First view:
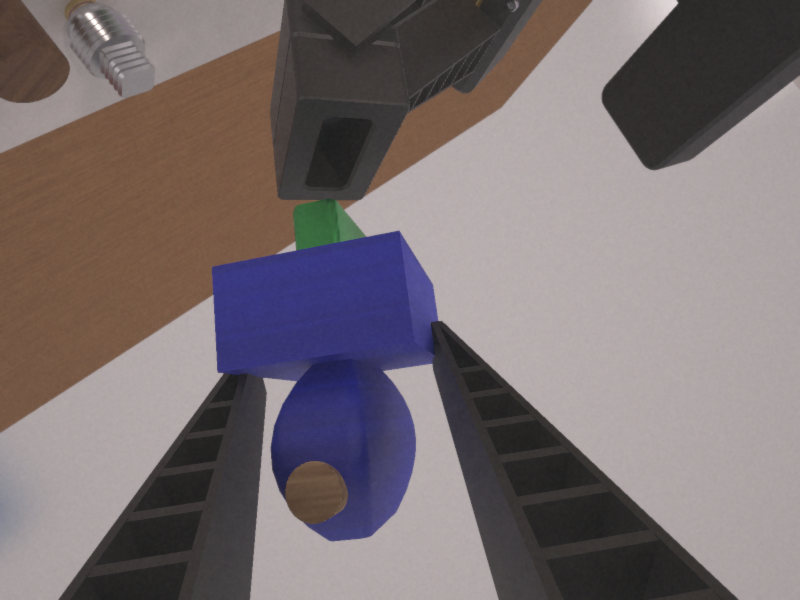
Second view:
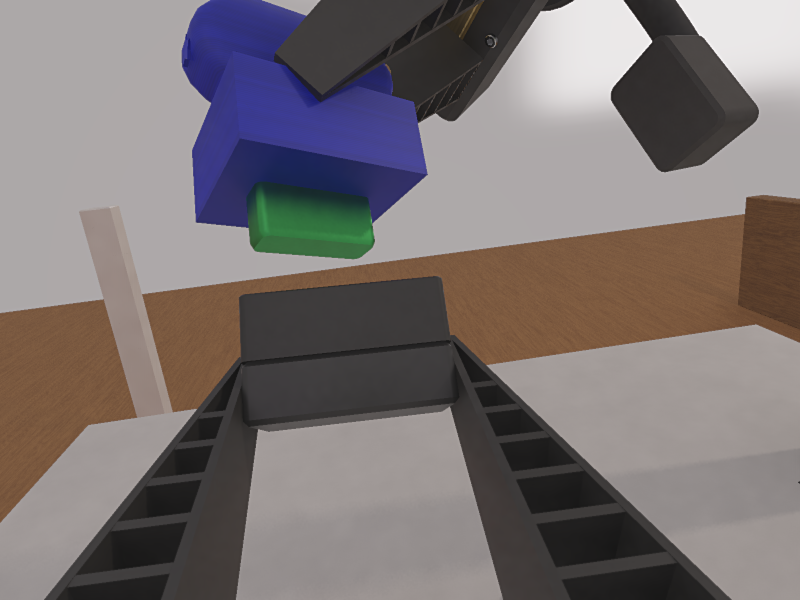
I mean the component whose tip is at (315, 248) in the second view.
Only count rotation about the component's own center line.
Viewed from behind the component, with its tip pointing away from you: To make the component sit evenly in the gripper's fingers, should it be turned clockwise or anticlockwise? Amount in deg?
15° clockwise
